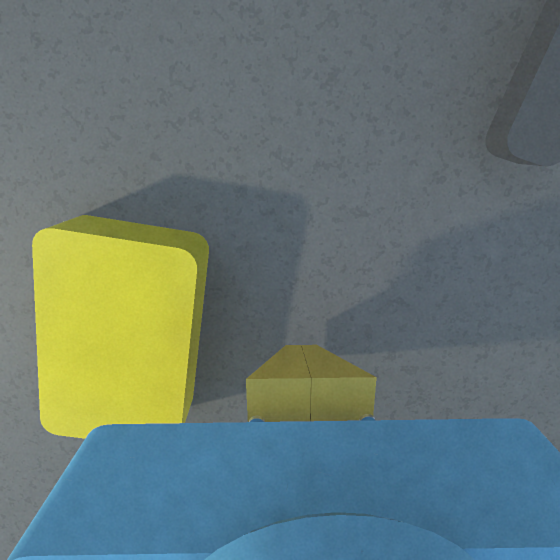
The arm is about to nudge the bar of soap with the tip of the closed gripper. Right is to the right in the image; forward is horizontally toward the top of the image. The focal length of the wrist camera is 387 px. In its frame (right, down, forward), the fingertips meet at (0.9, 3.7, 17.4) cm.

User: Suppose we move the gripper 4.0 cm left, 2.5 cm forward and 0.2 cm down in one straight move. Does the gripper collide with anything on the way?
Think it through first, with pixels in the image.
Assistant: Path of the gripper's tip: (300, 361) to (209, 308)
Height above the table: 1.1 cm to 0.9 cm
After 3.7 cm, a finger hits the bar of soap at (193, 307).
Answer: Yes

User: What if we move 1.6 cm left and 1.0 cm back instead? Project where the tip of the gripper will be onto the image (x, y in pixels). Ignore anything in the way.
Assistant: (266, 381)

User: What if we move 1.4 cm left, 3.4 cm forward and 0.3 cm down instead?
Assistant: (268, 289)

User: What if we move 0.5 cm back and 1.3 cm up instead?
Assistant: (302, 388)

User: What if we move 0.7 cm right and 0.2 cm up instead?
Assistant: (316, 364)

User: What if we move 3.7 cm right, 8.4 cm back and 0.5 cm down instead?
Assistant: (366, 493)
